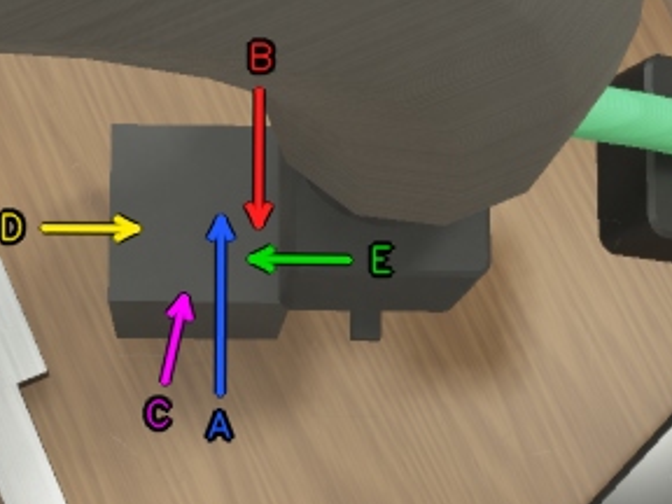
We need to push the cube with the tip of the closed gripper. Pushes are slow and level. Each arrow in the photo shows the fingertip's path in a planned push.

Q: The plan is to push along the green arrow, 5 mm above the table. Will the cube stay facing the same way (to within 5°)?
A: Yes.
